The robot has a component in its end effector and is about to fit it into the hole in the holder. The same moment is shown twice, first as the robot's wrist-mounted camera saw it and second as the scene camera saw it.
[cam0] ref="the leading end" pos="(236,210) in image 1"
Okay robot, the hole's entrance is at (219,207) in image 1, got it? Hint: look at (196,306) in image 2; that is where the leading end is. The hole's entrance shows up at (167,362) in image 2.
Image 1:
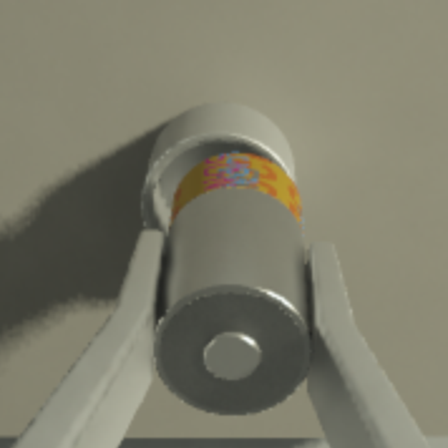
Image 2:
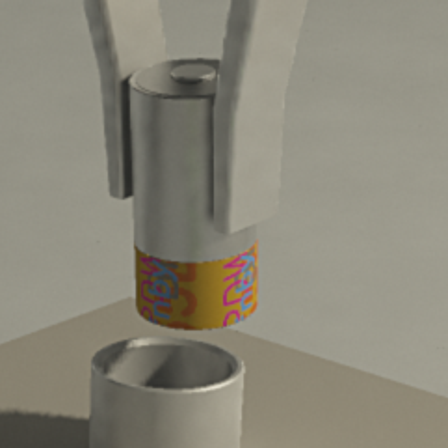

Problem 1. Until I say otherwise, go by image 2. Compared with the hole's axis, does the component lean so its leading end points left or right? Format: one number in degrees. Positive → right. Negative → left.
+3

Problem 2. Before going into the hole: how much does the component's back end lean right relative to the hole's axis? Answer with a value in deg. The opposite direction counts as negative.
-3

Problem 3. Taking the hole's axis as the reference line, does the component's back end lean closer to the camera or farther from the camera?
Closer

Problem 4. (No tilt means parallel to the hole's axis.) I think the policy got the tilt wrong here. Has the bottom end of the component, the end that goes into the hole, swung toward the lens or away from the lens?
away

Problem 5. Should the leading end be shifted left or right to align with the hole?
Left

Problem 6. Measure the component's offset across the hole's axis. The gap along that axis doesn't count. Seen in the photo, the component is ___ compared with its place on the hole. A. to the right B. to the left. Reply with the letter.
A

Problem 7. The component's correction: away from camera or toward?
Toward the camera.
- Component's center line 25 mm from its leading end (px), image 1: (234,274)
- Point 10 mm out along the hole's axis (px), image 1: (218,225)
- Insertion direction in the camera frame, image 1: [0.06, -0.50, 0.86]
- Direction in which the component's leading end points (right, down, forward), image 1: [0.06, -0.58, 0.82]
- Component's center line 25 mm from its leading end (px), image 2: (194,195)
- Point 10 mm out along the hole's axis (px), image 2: (169,318)
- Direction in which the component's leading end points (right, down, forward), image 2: [0.05, 0.84, 0.54]
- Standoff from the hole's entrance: 13 mm
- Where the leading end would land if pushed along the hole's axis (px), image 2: (193,362)
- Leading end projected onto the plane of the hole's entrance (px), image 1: (237,188)

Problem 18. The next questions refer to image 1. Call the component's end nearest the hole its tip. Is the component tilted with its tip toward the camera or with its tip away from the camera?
It's tilted 5° with its tip toward the camera.

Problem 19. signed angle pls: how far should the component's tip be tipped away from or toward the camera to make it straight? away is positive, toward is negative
+5°
